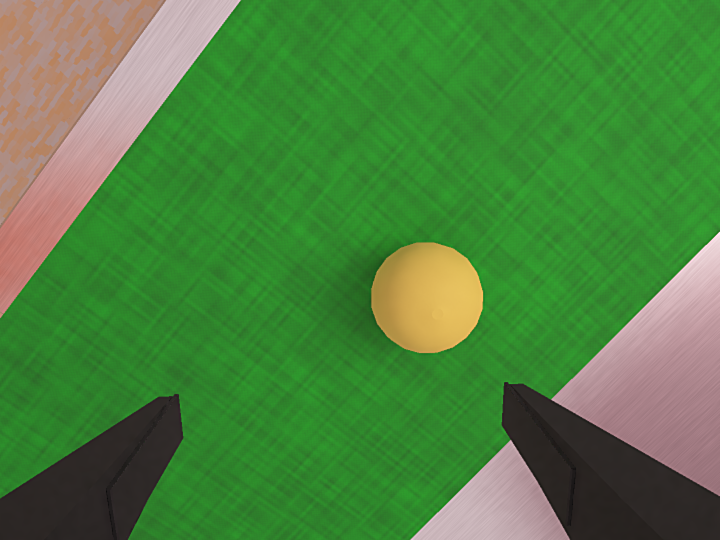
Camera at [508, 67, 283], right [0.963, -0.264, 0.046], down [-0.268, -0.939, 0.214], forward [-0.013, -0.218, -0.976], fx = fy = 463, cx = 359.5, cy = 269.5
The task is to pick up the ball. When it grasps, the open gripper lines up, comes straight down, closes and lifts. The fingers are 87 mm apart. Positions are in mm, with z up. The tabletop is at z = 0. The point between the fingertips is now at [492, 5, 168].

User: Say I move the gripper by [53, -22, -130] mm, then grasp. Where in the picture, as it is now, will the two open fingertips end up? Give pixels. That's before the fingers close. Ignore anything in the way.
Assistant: [366, 302] and [521, 298]

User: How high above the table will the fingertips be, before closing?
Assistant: 39 mm

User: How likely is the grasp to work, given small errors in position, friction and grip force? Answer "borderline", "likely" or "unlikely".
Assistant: likely

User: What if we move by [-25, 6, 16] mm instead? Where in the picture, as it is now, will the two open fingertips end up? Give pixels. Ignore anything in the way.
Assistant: [44, 459] and [418, 444]

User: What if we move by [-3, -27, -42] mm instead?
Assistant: [236, 422] and [469, 413]
